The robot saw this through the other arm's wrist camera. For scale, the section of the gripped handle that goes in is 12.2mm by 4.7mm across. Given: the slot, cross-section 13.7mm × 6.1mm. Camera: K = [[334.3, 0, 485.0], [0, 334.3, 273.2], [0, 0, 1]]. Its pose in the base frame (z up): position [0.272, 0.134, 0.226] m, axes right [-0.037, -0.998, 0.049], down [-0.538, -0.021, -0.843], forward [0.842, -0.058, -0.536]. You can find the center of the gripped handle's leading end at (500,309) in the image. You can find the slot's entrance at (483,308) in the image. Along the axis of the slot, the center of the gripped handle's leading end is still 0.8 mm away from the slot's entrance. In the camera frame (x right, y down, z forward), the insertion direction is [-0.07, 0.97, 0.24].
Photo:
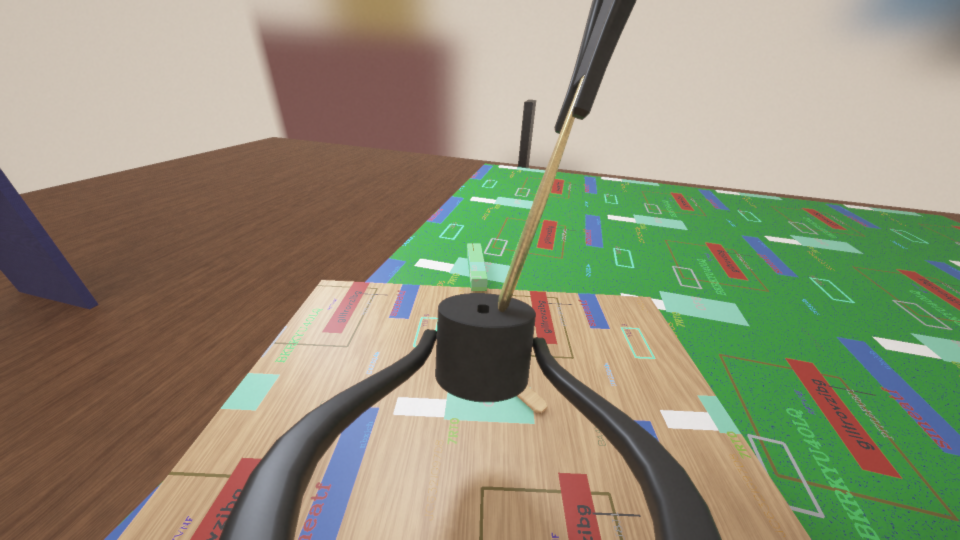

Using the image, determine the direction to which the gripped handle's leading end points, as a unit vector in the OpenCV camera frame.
[-0.32, 0.92, 0.22]

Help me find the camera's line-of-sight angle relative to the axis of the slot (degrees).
70°

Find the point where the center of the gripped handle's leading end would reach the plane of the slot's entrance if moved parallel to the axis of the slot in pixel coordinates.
(500,310)

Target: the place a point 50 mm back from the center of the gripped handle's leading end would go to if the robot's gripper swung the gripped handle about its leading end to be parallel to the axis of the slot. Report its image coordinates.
(509,207)

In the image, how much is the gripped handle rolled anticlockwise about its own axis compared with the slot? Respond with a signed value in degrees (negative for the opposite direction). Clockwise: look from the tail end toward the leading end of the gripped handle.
2

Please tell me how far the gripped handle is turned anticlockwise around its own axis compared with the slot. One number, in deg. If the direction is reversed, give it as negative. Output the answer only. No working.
2

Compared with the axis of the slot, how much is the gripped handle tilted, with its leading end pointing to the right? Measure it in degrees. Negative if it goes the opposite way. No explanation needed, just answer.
-14

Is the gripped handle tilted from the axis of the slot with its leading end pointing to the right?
No

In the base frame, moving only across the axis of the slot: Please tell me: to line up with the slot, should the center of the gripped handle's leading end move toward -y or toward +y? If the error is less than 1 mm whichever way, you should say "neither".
+y

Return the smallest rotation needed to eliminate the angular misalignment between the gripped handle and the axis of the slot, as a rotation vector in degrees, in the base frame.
[-13, 1, 5]

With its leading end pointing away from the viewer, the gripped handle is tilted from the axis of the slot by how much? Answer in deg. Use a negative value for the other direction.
-1

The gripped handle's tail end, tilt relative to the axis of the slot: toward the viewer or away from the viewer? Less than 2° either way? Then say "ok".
ok

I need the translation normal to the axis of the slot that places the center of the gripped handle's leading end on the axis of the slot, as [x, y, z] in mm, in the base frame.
[1.7, 8.6, -0.2]
